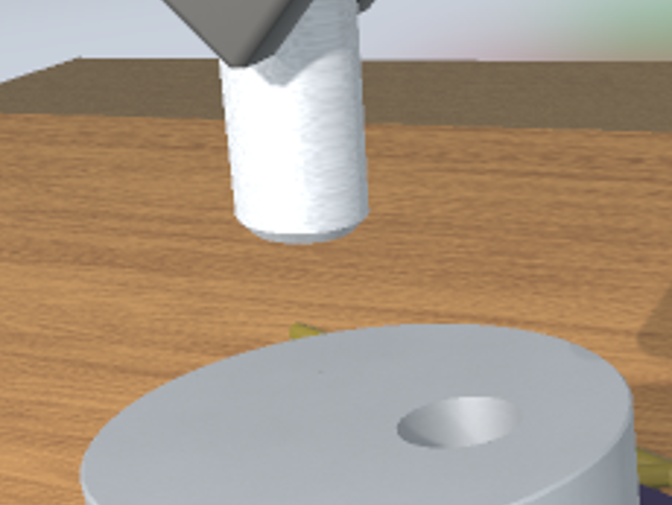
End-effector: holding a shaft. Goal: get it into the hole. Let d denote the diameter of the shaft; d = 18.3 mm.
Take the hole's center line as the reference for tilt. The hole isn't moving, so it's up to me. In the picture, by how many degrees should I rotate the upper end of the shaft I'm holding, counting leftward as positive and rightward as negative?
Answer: 5.4°
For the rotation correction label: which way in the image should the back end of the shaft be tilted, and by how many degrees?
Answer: Left, 5.4°
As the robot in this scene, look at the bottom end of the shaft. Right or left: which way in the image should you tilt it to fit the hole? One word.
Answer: right
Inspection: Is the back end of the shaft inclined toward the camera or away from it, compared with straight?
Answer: The back end is inclined 2.7° toward the camera.
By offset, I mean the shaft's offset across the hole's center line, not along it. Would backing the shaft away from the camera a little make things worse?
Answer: Yes
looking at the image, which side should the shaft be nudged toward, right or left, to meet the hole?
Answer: right
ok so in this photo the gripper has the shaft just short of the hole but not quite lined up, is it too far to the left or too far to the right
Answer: too far to the left
